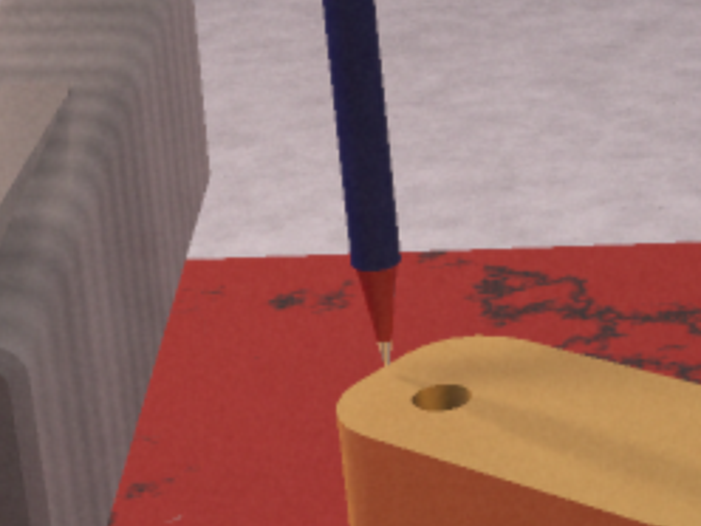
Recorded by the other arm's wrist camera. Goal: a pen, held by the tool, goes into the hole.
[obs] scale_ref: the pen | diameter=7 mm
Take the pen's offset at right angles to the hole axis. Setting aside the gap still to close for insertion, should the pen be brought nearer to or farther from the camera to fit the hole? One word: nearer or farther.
nearer

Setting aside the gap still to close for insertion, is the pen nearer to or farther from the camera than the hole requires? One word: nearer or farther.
farther

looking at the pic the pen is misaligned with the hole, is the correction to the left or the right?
to the right
